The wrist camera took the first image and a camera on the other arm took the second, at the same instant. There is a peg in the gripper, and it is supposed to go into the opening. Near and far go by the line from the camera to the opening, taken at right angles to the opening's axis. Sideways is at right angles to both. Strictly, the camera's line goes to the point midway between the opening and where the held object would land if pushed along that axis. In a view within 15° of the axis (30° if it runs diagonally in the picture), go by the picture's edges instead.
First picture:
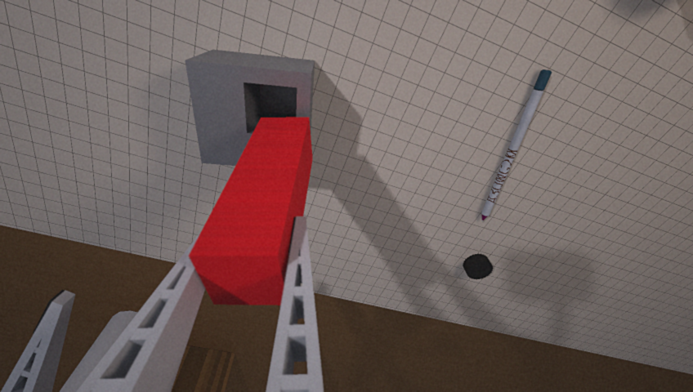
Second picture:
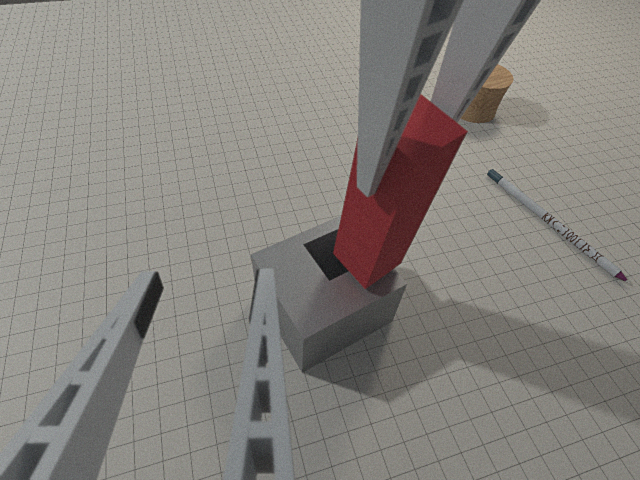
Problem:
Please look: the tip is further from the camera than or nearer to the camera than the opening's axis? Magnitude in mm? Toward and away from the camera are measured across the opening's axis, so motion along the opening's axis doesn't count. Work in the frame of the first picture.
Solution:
11 mm further

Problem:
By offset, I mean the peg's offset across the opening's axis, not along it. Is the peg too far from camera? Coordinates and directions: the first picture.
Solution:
Yes

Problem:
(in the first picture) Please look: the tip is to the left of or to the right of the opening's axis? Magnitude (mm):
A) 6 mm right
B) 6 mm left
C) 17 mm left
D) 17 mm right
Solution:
D

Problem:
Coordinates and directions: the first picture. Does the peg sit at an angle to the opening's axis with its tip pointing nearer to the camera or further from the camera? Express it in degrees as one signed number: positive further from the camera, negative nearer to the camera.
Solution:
-6.8

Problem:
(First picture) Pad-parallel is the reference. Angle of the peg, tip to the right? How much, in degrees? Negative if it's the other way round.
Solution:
2.0

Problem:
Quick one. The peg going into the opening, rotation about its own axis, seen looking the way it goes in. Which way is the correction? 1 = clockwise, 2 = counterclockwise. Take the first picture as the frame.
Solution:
1

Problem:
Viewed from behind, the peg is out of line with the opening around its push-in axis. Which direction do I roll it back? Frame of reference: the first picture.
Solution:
Clockwise
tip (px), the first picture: (288, 139)
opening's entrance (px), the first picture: (270, 111)
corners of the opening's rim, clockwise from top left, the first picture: (243, 82), (297, 87), (295, 137), (246, 133)
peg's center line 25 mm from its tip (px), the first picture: (281, 159)
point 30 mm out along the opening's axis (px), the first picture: (262, 127)
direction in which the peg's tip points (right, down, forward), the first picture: [0.02, -0.63, 0.78]
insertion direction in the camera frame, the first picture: [-0.03, -0.54, 0.84]
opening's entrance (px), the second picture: (337, 252)
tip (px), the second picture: (367, 258)
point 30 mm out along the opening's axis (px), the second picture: (341, 222)
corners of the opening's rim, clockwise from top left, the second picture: (302, 244), (344, 226), (372, 259), (329, 281)
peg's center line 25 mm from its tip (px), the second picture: (374, 237)
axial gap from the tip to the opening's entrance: 5 mm
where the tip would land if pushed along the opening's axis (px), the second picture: (366, 262)
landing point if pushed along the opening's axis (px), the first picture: (288, 136)
